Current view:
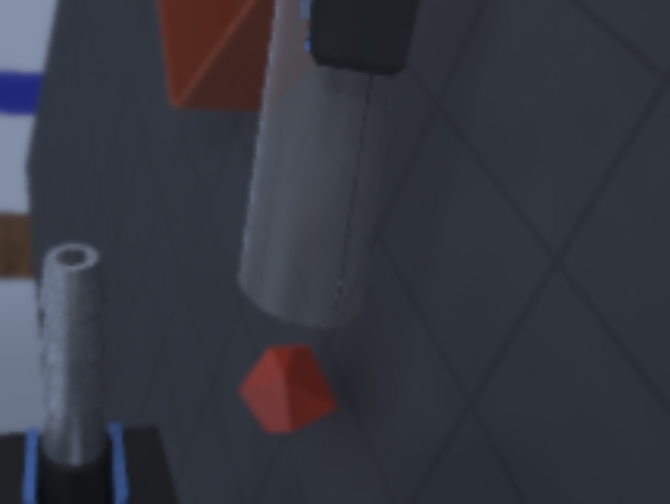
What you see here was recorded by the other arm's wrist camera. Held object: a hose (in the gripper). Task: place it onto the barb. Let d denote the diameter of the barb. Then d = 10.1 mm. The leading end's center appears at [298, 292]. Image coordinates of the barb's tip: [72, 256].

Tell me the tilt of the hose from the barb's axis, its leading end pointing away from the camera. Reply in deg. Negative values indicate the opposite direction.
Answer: +1.8
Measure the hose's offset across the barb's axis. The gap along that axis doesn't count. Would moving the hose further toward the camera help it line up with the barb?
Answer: No
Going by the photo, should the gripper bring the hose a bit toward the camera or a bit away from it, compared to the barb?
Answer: A bit away from the camera, 10 mm.
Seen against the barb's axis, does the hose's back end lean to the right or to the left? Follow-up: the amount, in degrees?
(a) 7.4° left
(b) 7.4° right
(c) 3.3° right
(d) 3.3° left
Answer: b
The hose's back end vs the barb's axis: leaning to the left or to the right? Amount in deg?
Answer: 7.4° right
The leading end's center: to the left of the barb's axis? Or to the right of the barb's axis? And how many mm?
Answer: 32 mm right
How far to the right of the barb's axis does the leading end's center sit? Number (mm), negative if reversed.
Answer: +32
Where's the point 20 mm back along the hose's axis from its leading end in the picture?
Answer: [319, 150]
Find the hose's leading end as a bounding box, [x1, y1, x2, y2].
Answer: [239, 259, 360, 330]
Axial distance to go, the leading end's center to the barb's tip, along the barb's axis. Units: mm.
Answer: 1 mm
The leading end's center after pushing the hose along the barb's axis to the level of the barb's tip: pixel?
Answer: [298, 300]
